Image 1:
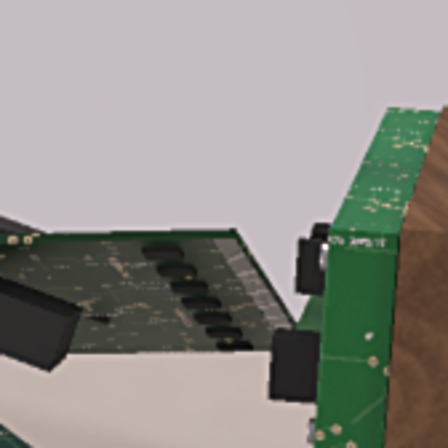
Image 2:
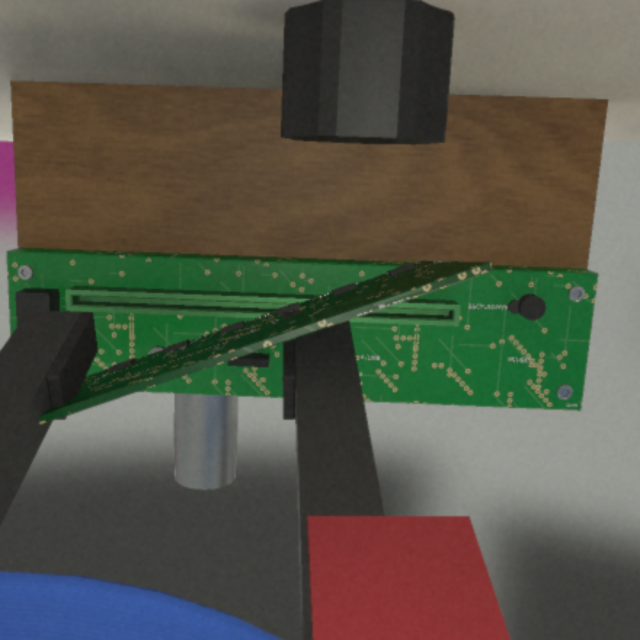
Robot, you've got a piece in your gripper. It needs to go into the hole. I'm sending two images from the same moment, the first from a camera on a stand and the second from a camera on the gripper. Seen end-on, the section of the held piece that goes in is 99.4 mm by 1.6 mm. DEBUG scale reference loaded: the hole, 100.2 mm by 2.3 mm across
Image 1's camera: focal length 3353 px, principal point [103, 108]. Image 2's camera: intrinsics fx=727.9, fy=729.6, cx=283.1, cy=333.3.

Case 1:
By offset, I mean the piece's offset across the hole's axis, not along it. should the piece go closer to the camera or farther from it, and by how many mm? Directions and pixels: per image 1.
farther from the camera, 6.0 mm
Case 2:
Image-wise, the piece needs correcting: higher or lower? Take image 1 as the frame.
Lower
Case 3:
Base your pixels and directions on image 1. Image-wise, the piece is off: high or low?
High
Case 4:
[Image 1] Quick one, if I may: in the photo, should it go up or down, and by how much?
Down, 3.1 mm
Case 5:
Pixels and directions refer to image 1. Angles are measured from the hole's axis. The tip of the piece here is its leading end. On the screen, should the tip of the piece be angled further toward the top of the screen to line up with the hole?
No
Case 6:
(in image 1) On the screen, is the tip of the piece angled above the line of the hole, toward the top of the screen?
Yes
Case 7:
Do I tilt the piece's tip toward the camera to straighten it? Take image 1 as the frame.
No.
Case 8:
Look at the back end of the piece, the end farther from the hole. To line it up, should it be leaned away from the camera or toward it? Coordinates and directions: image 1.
Toward it
